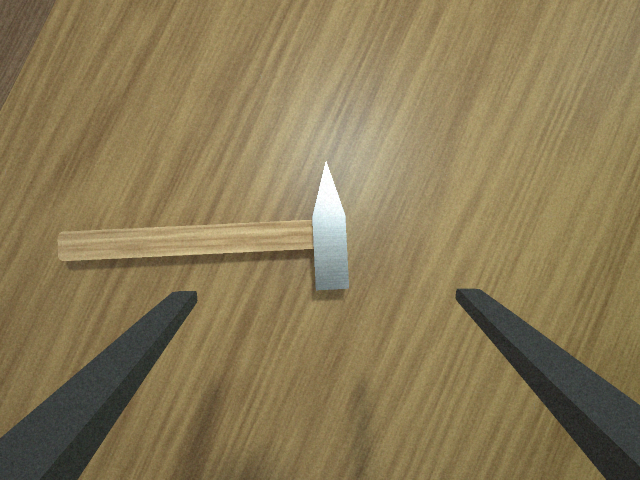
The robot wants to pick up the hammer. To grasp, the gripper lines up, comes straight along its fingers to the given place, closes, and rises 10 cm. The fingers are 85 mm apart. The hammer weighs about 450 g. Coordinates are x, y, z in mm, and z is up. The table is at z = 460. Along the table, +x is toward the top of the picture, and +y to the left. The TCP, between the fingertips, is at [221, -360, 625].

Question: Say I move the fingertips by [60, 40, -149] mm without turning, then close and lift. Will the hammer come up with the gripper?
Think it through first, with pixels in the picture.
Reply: Open fingertips: [217, 195] and [323, 194]
Their height above the table: 16 mm
Way in: a finger hits the hammer at [330, 199].
Answer: No
